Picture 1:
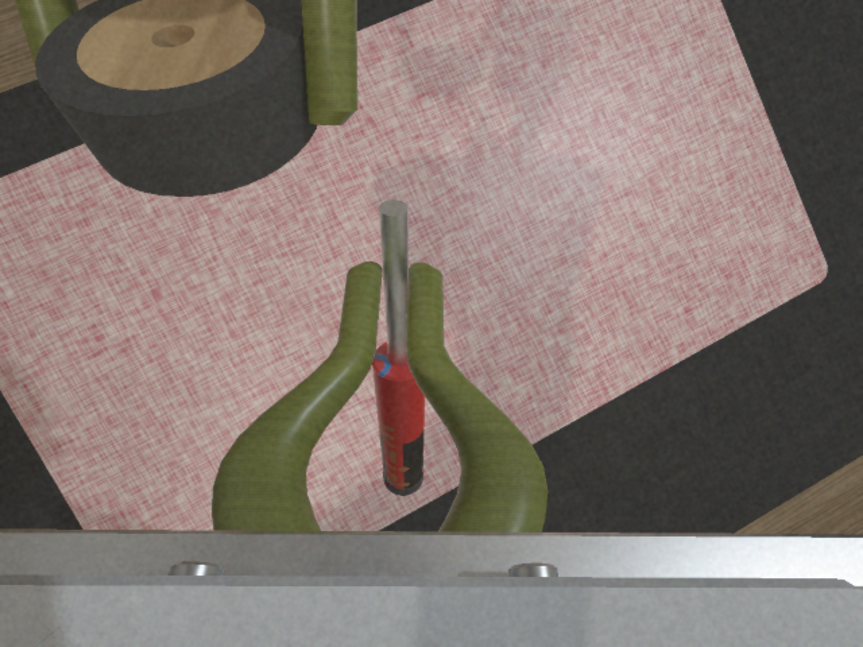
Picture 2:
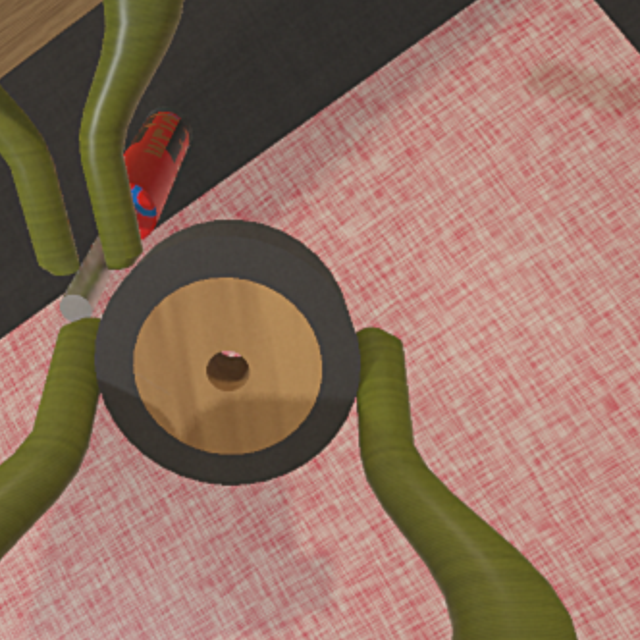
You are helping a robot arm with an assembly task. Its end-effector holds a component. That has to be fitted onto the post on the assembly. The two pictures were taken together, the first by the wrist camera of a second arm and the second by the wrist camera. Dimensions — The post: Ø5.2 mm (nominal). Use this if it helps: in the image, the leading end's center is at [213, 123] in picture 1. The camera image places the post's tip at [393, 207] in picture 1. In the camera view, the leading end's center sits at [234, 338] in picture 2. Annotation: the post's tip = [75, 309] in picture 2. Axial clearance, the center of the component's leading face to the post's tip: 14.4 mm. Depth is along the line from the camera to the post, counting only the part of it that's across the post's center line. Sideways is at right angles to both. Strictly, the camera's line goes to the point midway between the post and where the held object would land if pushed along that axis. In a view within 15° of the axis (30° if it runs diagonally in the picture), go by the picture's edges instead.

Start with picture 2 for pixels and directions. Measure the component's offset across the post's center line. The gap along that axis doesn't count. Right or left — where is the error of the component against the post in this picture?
Right

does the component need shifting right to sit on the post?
no

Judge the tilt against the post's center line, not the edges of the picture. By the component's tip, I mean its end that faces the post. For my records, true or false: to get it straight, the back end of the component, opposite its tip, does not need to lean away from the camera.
False

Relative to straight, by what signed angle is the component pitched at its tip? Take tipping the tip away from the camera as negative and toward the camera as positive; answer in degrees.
-11.8°

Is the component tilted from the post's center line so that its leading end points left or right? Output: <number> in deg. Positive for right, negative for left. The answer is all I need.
3.9

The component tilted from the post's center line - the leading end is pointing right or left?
right

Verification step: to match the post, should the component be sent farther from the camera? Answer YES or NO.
YES

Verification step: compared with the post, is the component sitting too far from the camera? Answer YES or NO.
NO
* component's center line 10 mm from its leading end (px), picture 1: [183, 57]
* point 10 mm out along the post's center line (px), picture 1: [391, 153]
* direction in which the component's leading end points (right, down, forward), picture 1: [0.01, 0.52, 0.85]
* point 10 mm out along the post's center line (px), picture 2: [59, 341]
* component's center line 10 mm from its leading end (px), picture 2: [229, 363]
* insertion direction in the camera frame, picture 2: [0.01, -0.62, 0.78]
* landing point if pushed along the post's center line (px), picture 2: [240, 291]
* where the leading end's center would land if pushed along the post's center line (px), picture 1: [238, 205]

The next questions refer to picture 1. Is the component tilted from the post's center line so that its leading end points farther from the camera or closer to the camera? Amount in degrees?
11.3 deg farther

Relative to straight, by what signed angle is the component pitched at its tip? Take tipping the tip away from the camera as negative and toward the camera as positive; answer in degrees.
-11.3°
